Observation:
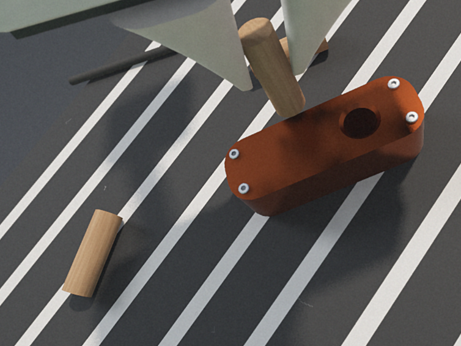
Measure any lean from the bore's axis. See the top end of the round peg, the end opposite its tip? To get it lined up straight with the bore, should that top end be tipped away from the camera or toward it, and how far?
Toward the camera, 5.4 degrees.
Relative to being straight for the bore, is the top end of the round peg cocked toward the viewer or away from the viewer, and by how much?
Away from the viewer, 5.4°
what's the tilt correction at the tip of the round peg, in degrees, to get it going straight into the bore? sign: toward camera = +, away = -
-5.4°
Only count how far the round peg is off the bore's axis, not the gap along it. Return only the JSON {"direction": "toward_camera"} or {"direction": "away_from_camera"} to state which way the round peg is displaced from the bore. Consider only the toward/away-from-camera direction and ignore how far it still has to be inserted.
{"direction": "away_from_camera"}
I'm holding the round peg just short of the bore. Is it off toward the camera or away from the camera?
It's off away from the camera.
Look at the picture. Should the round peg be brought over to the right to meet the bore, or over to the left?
right
